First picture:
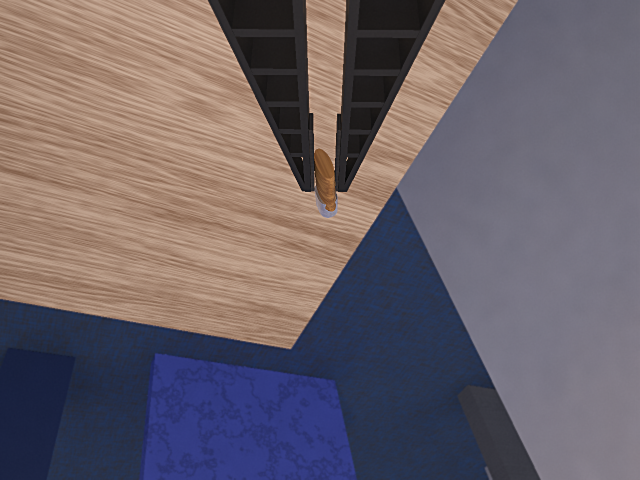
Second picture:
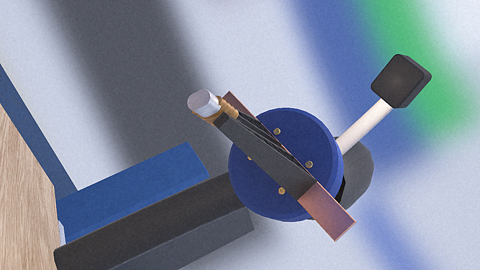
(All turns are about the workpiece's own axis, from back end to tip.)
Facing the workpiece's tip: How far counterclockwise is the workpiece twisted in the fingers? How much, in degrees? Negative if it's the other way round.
-21
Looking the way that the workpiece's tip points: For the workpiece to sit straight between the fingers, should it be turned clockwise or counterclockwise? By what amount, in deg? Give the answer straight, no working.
21° clockwise
